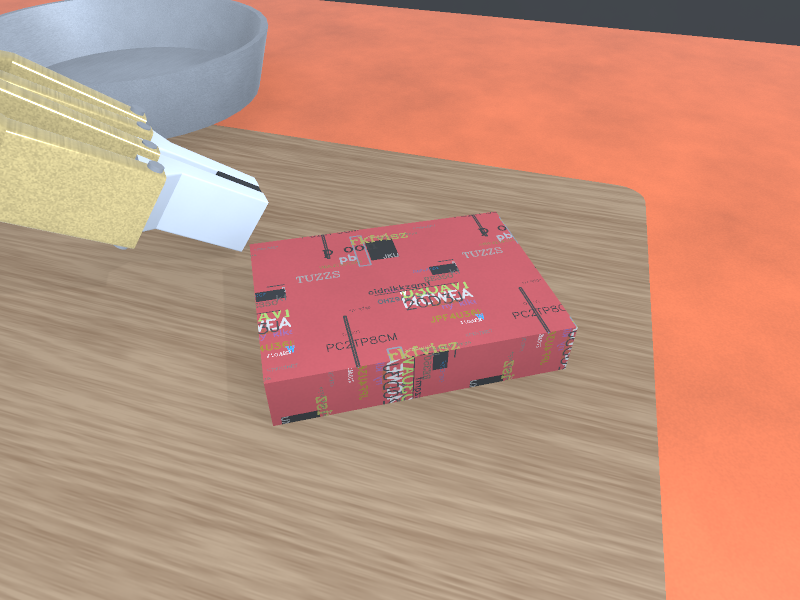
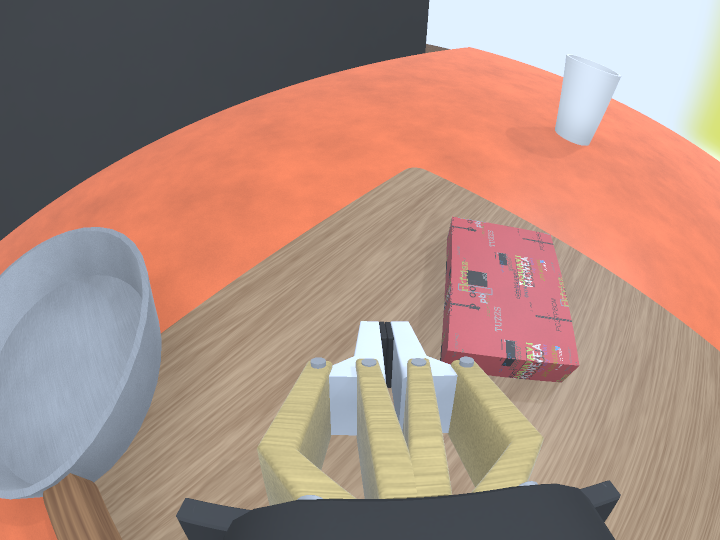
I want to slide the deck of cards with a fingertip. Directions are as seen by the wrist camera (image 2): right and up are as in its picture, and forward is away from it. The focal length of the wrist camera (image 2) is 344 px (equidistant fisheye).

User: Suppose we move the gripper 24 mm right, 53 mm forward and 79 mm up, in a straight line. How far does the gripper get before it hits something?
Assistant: All the way

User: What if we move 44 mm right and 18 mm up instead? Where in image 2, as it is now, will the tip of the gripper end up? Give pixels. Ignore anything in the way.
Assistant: [482, 301]

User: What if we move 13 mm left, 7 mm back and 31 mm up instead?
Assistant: [353, 273]

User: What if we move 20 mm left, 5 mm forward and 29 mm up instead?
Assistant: [337, 276]
